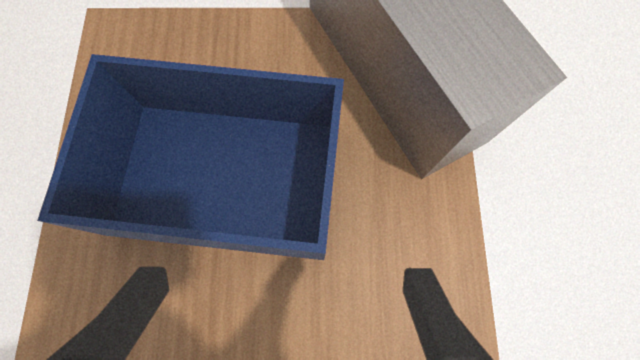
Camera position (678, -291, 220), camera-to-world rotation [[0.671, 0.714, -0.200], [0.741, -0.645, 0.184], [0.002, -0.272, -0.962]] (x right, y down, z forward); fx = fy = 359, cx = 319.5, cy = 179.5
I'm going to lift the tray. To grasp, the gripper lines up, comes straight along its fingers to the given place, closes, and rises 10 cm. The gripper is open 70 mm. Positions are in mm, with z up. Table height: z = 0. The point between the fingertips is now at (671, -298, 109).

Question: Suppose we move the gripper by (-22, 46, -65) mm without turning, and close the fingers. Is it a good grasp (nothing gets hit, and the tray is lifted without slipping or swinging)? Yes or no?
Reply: Yes

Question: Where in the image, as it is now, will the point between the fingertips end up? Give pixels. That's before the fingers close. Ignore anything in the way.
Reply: (337, 184)

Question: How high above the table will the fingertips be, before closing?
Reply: 44 mm
